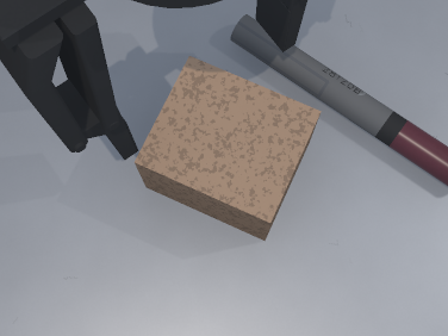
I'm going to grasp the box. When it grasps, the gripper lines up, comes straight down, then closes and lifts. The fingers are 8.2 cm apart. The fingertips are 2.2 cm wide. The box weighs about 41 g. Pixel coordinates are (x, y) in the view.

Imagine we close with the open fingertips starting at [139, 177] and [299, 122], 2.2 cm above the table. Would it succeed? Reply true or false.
false
